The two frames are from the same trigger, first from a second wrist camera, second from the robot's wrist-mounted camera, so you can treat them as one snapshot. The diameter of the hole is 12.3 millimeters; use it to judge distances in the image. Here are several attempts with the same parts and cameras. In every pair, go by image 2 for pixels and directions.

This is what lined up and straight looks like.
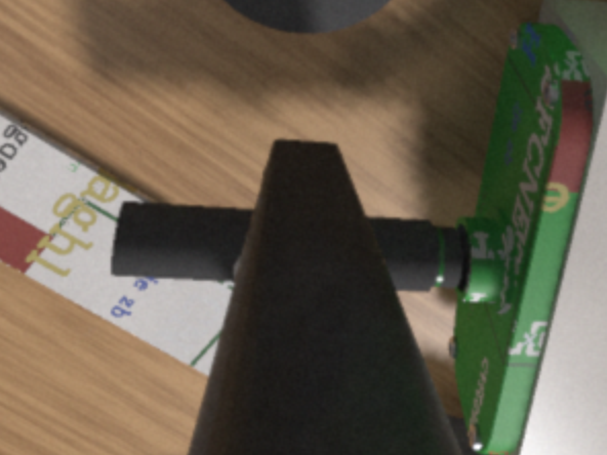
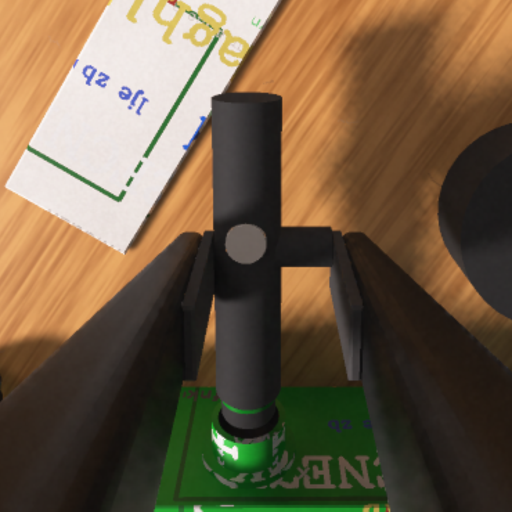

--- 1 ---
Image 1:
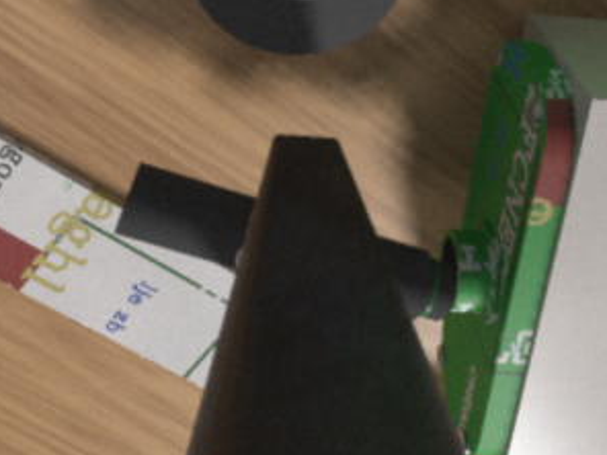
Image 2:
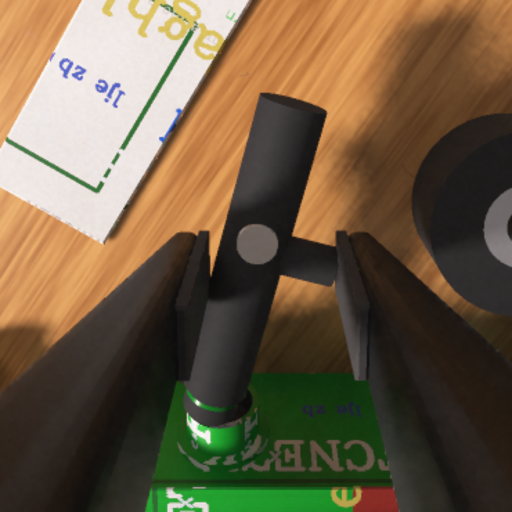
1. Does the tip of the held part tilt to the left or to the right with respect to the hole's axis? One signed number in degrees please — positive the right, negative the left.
-15

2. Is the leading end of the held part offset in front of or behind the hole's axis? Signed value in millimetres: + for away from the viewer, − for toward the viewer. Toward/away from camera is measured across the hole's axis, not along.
-3

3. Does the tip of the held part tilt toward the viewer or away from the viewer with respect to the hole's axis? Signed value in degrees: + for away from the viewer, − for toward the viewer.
0
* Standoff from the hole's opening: 1 mm

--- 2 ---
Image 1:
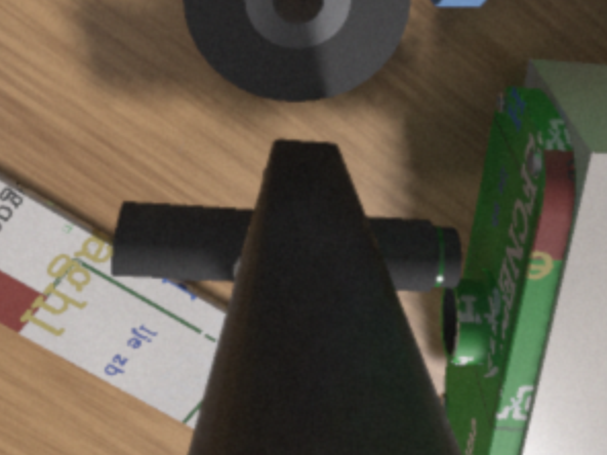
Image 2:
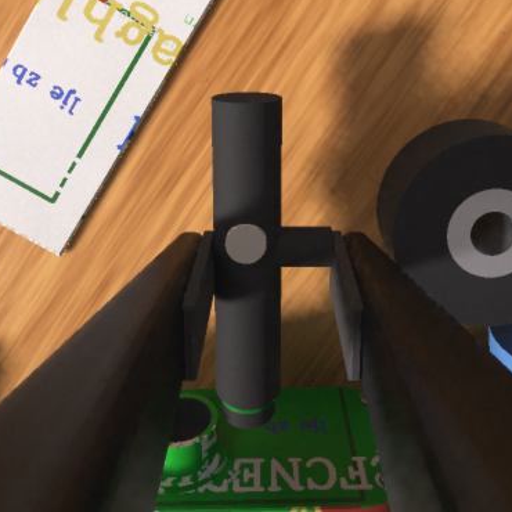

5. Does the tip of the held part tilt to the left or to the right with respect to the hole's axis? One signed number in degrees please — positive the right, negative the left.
0

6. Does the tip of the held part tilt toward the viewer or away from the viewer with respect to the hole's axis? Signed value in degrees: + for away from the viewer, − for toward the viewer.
0
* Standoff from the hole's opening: 1 mm

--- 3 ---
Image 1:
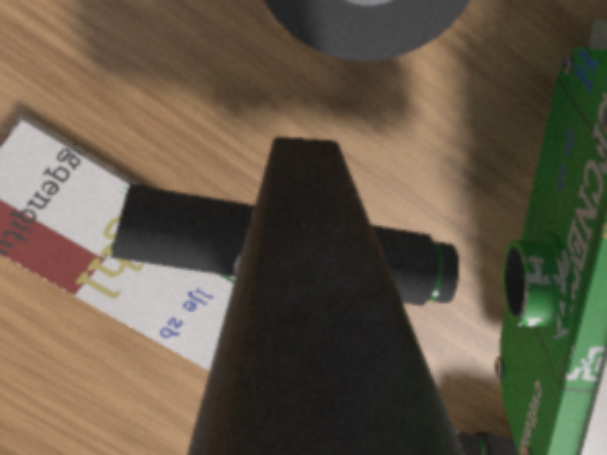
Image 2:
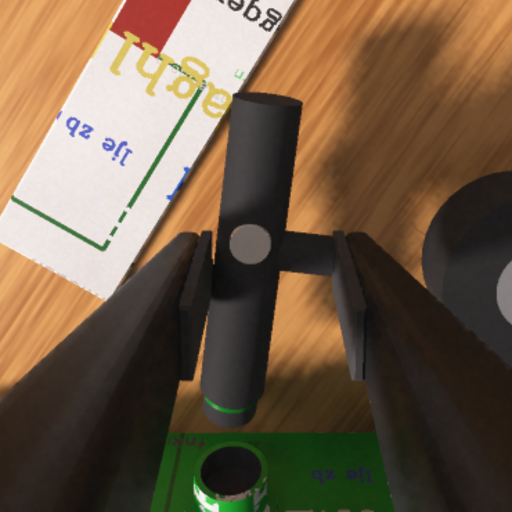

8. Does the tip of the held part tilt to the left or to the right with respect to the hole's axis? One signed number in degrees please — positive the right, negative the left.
-7

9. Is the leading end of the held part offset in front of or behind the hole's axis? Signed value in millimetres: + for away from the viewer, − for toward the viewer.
2

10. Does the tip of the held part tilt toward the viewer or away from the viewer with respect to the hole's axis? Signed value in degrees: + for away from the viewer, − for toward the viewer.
1
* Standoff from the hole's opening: 12 mm
